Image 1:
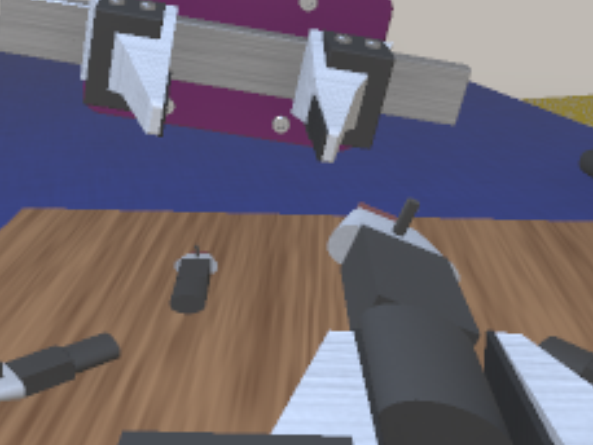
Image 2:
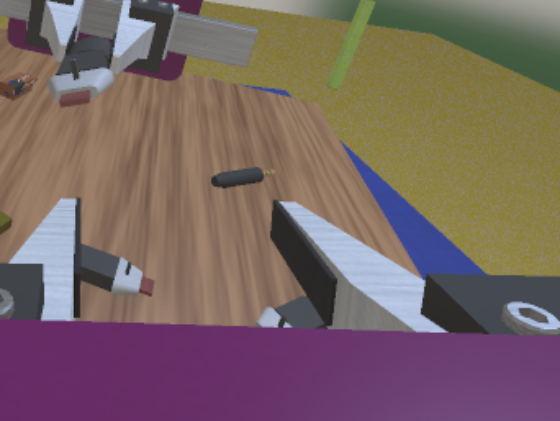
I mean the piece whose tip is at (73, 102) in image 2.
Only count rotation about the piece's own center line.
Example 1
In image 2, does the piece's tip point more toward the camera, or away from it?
toward

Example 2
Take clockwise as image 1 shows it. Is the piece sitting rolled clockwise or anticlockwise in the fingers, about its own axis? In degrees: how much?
clockwise, 23 deg

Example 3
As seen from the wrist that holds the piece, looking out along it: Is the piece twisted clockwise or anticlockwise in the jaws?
clockwise

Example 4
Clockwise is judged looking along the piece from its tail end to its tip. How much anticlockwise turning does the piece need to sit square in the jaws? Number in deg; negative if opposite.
23
